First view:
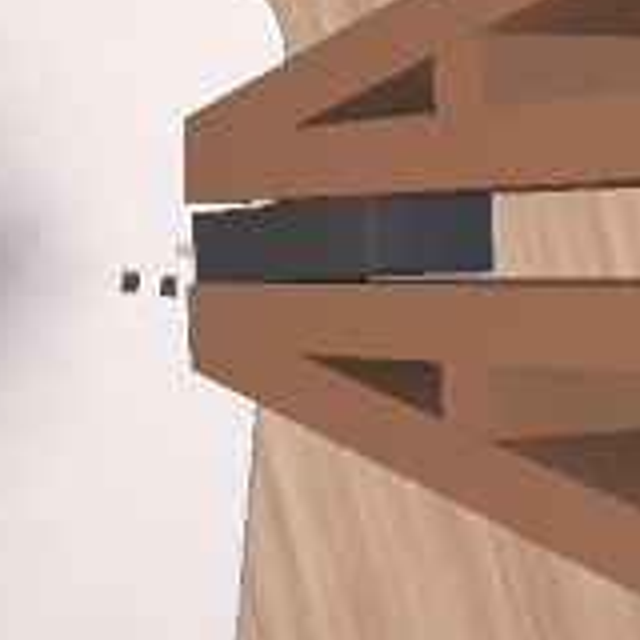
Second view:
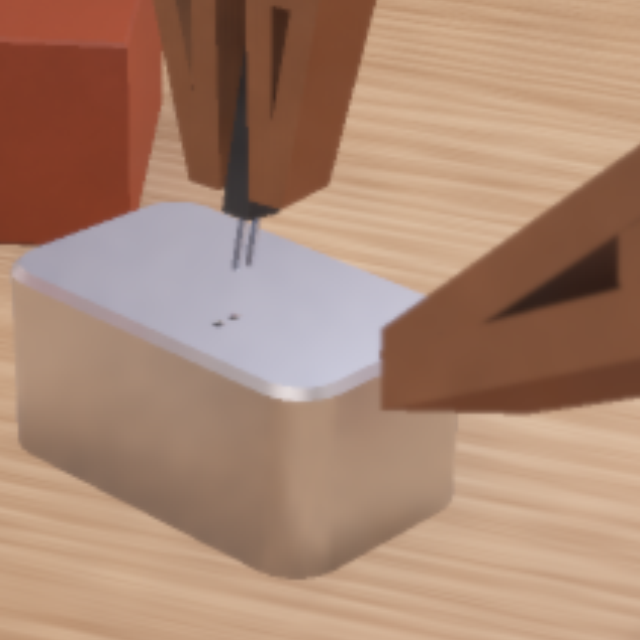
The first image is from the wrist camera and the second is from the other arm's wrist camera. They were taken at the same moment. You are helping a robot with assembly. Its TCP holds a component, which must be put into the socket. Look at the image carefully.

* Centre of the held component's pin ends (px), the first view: [205, 249]
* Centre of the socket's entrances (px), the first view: [151, 284]
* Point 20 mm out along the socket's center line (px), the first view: [355, 284]
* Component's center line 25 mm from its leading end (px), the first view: [403, 235]
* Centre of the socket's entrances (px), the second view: [225, 319]
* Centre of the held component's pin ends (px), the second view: [243, 267]
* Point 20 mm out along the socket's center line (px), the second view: [227, 150]
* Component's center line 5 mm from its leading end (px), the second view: [249, 223]
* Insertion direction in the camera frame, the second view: [-0.05, 0.85, 0.53]
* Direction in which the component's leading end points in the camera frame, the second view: [-0.17, 0.90, 0.40]
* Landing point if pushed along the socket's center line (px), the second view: [242, 323]
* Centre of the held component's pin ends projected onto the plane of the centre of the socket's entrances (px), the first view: [143, 250]

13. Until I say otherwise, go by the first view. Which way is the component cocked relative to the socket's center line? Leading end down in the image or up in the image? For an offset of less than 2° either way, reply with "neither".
neither

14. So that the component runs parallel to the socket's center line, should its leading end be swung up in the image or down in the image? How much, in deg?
Up, 1°

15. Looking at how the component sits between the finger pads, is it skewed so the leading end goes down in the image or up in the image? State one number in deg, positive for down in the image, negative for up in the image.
1

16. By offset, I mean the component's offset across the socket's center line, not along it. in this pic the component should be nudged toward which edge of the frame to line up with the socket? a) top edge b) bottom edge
b

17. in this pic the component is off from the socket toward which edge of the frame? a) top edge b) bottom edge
a

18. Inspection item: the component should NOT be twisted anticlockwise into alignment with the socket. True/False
True

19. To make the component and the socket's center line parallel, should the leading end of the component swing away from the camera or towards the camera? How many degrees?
Towards, 11°

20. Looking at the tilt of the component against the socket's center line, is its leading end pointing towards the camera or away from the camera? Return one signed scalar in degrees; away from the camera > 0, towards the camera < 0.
11
